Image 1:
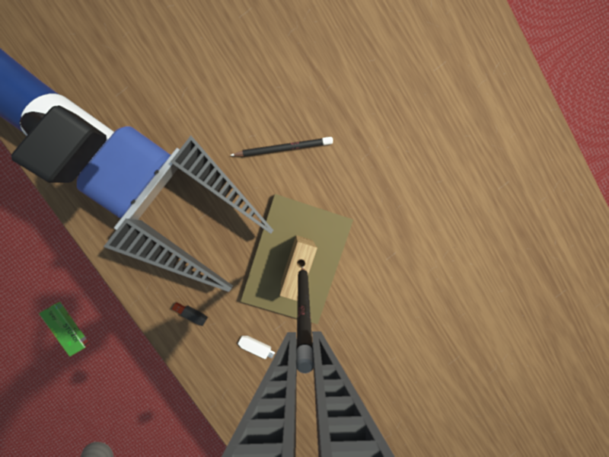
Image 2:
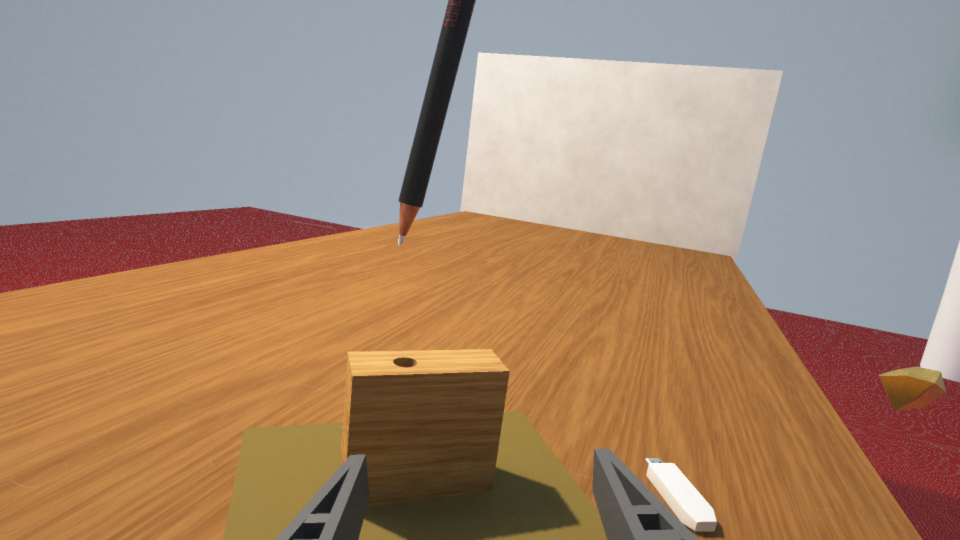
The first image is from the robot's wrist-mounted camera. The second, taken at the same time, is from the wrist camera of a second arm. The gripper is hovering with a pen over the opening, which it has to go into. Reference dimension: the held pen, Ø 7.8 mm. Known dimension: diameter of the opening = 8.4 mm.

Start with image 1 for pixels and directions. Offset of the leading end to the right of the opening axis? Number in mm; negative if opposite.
-1

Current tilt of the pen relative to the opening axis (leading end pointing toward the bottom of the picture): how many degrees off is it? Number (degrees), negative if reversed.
-9

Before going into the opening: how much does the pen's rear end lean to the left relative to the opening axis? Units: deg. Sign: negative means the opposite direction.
2

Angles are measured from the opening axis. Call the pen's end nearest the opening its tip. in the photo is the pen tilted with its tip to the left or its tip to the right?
right

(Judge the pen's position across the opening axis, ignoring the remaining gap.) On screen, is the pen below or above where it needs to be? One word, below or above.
above

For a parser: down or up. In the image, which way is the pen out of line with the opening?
up

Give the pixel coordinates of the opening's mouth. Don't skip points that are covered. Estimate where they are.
(301, 263)

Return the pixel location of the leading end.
(302, 267)

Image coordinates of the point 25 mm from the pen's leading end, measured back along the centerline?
(303, 280)

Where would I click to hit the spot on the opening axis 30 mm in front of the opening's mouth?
(302, 271)

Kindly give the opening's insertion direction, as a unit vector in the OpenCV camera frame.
[-0.05, -0.10, 0.99]

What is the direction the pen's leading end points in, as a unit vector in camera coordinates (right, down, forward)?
[-0.01, -0.25, 0.97]

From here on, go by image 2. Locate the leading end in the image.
(399, 245)

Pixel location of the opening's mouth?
(405, 362)

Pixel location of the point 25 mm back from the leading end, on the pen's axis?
(419, 169)

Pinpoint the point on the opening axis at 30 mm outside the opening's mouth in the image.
(413, 280)

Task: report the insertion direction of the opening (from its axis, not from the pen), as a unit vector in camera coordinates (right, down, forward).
[-0.12, 0.97, 0.23]

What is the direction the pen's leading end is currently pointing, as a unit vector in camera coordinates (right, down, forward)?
[-0.27, 0.95, 0.16]

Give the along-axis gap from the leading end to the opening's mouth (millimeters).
42

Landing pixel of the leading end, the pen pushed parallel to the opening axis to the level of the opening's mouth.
(389, 365)

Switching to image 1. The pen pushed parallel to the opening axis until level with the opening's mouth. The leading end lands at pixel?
(300, 256)

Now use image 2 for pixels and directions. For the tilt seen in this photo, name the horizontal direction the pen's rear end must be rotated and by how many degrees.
Left, 9°

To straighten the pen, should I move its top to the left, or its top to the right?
Top to the left
